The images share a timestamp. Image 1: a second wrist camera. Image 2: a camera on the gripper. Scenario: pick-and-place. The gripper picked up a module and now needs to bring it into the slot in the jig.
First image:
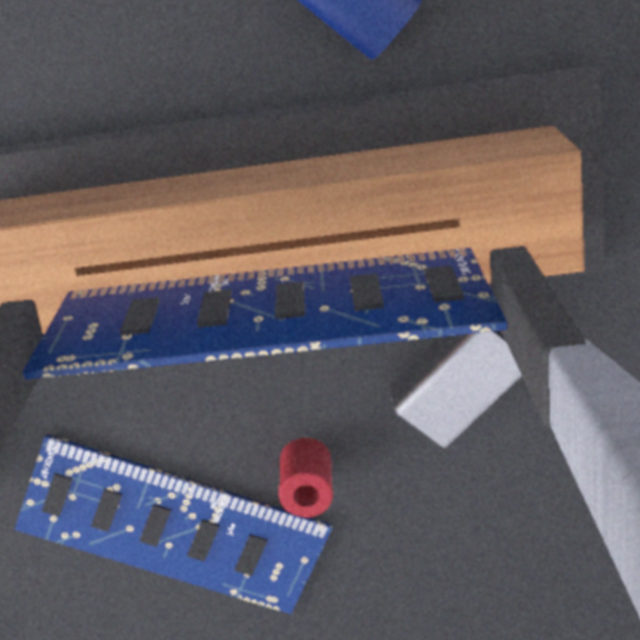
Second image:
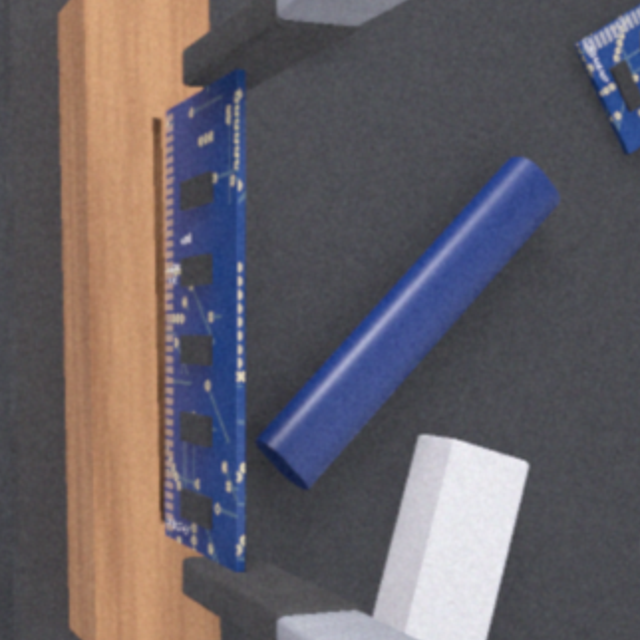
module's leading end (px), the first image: (267, 272)
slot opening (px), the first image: (264, 247)
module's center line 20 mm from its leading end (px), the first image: (263, 317)
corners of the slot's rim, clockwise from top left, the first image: (80, 266), (453, 219), (453, 228), (82, 275)
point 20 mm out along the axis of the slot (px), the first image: (261, 287)
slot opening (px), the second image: (160, 321)
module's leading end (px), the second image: (169, 323)
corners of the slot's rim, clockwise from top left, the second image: (152, 124), (162, 125), (169, 516), (159, 517)
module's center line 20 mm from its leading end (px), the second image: (210, 321)
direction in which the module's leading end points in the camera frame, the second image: [-0.28, 0.00, 0.96]
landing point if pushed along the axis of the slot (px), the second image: (152, 323)
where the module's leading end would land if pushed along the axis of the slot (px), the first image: (268, 255)

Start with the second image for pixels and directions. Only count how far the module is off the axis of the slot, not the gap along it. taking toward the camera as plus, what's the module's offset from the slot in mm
+1.8 mm

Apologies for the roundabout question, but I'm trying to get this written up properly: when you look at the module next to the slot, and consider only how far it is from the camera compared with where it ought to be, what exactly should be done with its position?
Move it farther from the camera

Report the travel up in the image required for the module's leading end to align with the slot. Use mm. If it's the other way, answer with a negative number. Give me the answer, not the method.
0.5

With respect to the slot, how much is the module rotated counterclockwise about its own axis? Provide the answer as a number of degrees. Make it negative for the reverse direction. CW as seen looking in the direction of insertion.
-1

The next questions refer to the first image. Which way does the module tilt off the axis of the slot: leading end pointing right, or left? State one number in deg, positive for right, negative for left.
0
